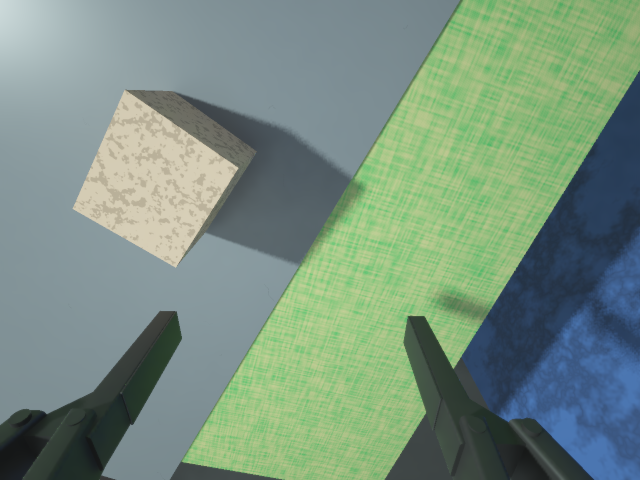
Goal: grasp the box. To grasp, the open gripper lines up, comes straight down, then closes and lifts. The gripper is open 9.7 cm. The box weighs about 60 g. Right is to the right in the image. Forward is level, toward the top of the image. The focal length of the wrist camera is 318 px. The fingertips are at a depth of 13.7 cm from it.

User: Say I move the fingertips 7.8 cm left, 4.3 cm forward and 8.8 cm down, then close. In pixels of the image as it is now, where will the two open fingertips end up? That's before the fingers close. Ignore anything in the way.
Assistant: (99, 177) and (254, 180)

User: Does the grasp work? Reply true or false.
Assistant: true
